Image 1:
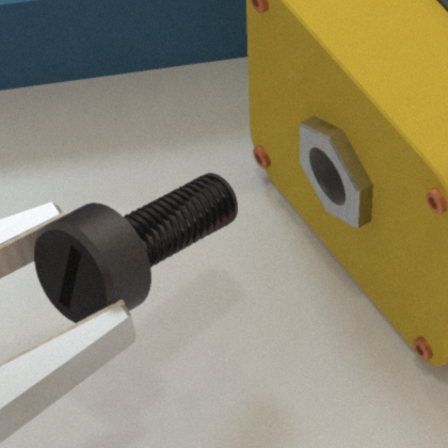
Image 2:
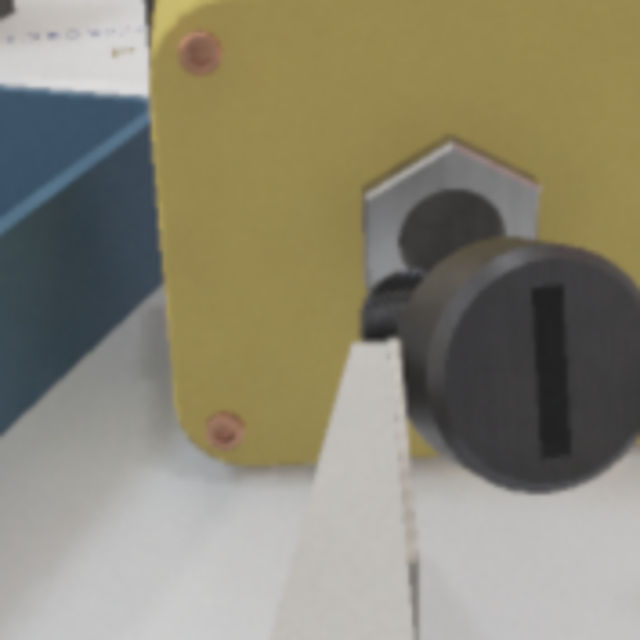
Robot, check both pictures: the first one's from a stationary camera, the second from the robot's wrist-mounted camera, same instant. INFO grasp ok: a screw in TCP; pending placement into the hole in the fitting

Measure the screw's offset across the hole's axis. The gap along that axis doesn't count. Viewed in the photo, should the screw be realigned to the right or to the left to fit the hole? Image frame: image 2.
Right

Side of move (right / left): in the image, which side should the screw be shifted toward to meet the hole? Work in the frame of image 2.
Right

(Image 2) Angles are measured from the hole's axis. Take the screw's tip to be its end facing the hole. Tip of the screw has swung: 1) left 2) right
1

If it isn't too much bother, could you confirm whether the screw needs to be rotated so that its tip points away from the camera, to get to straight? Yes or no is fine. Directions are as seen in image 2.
No

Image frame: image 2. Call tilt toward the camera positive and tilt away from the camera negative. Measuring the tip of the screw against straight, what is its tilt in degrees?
-14°
